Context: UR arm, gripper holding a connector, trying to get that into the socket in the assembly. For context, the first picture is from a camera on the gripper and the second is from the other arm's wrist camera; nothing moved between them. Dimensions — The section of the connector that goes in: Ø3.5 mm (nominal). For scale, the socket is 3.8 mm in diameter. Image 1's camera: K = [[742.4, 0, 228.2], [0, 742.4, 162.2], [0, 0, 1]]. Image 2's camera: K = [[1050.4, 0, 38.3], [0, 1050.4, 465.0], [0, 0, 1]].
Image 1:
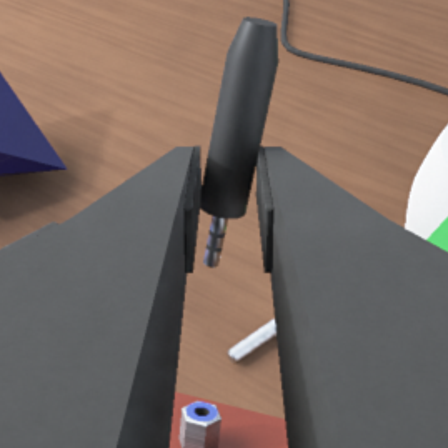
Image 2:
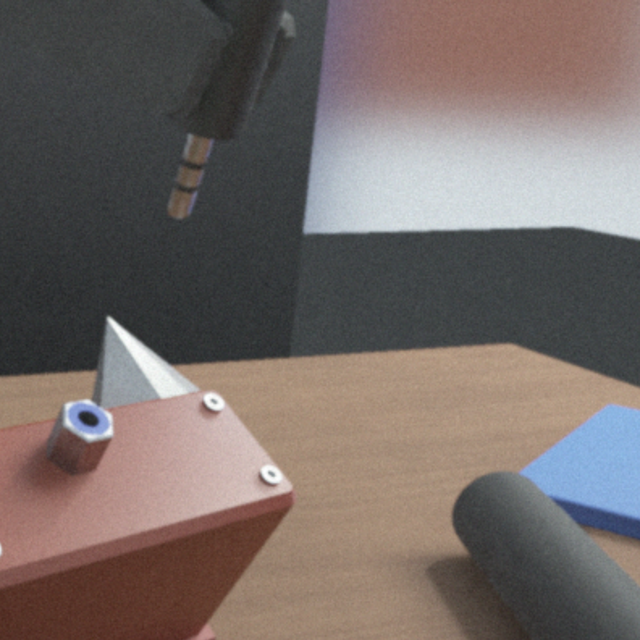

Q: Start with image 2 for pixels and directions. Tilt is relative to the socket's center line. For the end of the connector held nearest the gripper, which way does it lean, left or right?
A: left
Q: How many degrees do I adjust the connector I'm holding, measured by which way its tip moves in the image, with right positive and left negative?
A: -7°
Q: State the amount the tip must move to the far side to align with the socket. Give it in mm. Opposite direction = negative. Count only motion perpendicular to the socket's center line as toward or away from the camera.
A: -2.3
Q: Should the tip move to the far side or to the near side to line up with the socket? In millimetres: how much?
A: 2.3 mm to the near side
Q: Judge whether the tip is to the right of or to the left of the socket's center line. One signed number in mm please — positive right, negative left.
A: -1.2
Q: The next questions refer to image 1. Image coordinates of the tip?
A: [210, 265]
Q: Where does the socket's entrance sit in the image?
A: [201, 411]
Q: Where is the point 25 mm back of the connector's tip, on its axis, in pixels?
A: [231, 160]
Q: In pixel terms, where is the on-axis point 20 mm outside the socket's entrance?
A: [209, 335]
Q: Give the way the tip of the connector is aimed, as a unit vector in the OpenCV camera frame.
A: [-0.18, 0.91, 0.36]
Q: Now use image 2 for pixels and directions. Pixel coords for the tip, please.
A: [176, 213]
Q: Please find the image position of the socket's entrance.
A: [88, 418]
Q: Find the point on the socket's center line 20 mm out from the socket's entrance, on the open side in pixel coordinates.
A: [133, 325]
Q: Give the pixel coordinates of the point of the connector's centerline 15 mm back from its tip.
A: [207, 112]
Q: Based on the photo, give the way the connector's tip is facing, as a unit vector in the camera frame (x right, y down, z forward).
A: [-0.17, 0.69, 0.71]
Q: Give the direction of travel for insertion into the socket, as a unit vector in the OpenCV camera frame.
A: [-0.30, 0.66, 0.69]
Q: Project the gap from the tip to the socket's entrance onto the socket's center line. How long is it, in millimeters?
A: 38.3 mm
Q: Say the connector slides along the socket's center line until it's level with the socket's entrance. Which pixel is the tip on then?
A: [85, 407]
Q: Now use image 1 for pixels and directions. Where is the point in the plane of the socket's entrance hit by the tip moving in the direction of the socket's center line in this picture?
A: [194, 416]
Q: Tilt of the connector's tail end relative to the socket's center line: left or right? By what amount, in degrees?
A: 5° right
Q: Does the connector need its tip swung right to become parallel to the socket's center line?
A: Yes
